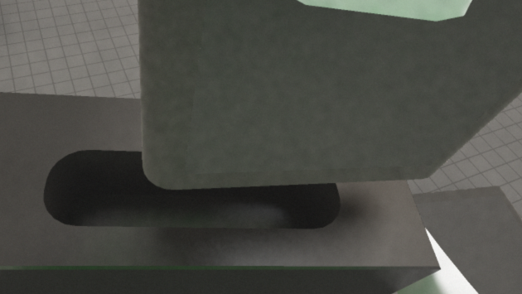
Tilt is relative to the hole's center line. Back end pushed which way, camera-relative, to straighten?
Toward the camera.
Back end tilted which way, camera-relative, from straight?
Away from the camera.
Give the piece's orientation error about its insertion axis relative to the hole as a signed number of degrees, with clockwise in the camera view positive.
-5°
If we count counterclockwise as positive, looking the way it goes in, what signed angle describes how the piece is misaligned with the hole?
5°
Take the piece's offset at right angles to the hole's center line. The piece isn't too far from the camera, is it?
Yes, it is.
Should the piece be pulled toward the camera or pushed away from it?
pulled
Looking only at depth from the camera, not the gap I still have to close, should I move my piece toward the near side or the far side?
Toward the near side.
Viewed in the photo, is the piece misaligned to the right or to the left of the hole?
Right
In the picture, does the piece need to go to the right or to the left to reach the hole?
It needs to go to the left.
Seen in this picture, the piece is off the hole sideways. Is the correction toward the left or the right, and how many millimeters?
Toward the left, 17 mm
